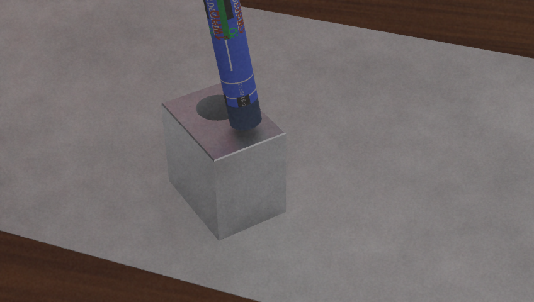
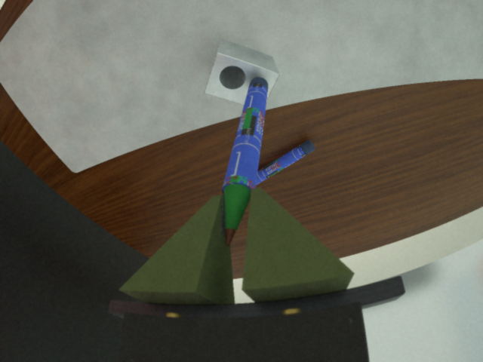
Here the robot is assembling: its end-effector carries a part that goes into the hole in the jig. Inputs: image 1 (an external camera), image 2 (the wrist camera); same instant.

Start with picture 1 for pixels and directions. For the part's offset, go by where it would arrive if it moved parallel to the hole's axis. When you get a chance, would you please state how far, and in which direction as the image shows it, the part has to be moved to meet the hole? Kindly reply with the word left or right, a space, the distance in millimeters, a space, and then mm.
left 11.5 mm
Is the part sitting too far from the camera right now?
No
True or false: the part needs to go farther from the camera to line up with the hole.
True
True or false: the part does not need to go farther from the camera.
False
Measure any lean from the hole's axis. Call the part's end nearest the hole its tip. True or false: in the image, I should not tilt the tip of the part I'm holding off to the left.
False
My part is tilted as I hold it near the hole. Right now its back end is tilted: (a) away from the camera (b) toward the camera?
a
